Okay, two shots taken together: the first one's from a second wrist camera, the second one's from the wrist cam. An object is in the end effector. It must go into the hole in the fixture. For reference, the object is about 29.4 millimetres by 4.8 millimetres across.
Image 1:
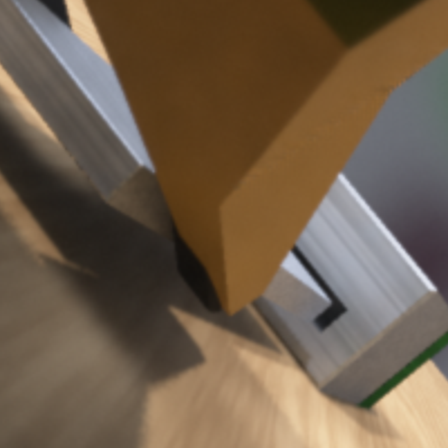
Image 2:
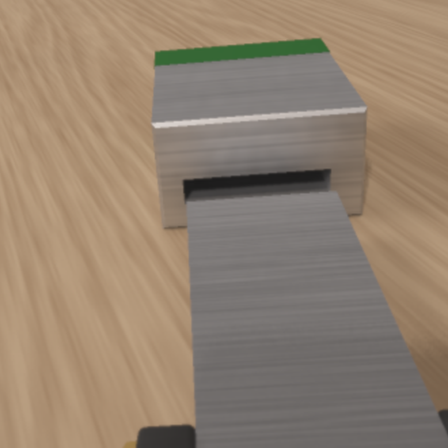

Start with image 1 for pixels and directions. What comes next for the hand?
It's lined up and straight, so push it straight in.
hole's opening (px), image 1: (279, 253)
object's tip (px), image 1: (266, 244)
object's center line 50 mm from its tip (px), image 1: (144, 151)
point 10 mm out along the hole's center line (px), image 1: (262, 239)
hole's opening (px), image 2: (256, 186)
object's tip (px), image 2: (261, 206)
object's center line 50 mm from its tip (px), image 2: (311, 415)
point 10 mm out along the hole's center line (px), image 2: (263, 212)
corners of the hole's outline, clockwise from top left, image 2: (182, 179), (331, 168), (330, 193), (184, 204)
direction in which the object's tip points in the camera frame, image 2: [0.00, -0.41, 0.91]
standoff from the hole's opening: 7.3 mm
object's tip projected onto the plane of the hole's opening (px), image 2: (256, 187)
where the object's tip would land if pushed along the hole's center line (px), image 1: (278, 254)
